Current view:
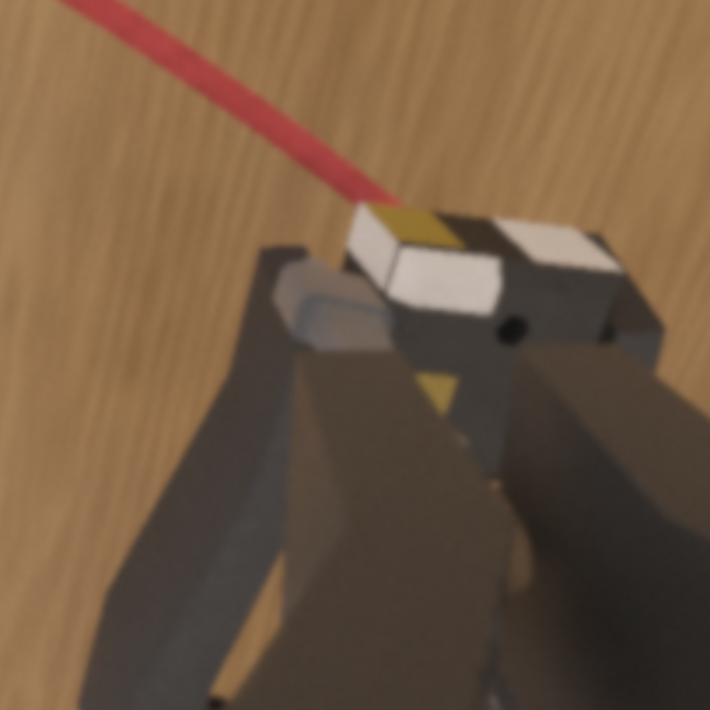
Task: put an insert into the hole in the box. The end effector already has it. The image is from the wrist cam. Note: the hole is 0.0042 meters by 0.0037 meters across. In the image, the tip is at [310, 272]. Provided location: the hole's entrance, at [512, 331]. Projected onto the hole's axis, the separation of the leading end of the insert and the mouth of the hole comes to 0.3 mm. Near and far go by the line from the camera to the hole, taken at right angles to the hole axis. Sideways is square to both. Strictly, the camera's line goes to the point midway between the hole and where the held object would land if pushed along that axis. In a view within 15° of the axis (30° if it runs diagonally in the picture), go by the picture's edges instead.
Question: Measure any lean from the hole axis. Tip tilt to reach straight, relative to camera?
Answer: 9° toward the camera.
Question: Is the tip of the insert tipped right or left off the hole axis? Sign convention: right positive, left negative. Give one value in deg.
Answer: 1
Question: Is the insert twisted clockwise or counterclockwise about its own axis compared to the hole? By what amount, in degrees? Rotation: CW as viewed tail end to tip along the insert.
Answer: Hard to tell from this view: probably between 15° clockwise and 15° counterclockwise. A closer look or another angle would help.
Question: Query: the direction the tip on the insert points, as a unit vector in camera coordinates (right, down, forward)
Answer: [-0.02, -0.43, 0.90]
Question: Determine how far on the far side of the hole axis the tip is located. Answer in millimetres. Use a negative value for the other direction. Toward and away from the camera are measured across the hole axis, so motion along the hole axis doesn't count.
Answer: -23
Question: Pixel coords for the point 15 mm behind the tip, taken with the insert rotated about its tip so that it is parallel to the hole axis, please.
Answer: [355, 333]
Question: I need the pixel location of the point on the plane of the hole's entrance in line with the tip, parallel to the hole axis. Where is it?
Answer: [309, 271]
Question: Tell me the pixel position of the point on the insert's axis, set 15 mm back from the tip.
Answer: [338, 319]
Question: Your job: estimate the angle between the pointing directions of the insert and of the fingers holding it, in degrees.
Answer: 0
